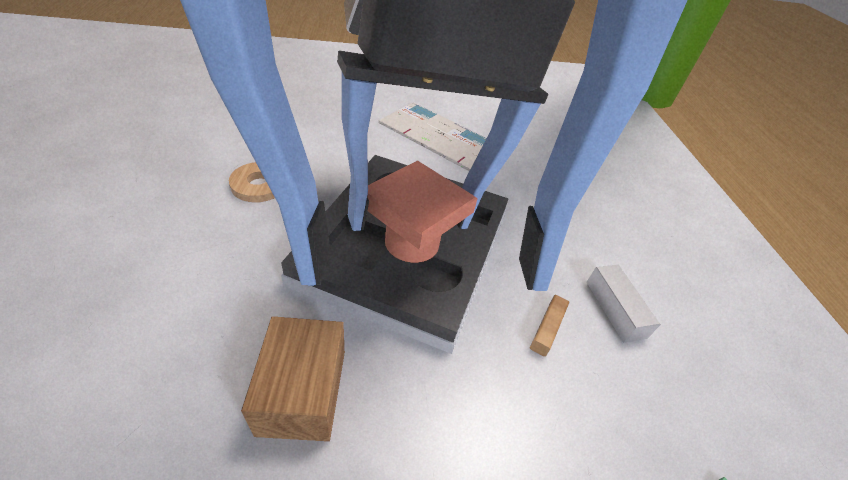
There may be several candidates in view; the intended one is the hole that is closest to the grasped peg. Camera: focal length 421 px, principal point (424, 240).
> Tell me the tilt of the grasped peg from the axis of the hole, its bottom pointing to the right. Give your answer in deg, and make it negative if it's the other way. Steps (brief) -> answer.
Bottom at (412, 242)
30 mm back along its center line: (417, 207)
If it were straight, that would be at (416, 208)
The difference has a component of 0.5 px to the right
At about 1.62 px/mm, that's 0.5 / 1.62 = 0.3 mm
Its tail end leans asin(0.3 / 30) = 1° that way, so its bottom points to the left
Answer: -1
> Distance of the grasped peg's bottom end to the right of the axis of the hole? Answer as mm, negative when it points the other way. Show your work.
Bottom at (412, 242), hole at (436, 269)
Gap along the axis ≈ 23.6 mm
Pushed straight in, it lands at (409, 265)
Its miss has a component of 27.3 px to the left
Scale that way ≈ 1.42 px/mm
Offset = 27.3 / 1.42 = 19.2 mm
Answer: -19.2
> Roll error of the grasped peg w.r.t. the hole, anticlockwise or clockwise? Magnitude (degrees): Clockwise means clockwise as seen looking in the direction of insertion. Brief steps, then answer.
Across its bottom, its midline runs from (393, 228) to (432, 257)
Matched to the hole, that would run from (387, 233) to (437, 251)
So it's rolled about 21° clockwise
Answer: 21° clockwise
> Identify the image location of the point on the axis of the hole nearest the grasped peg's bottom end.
(440, 247)
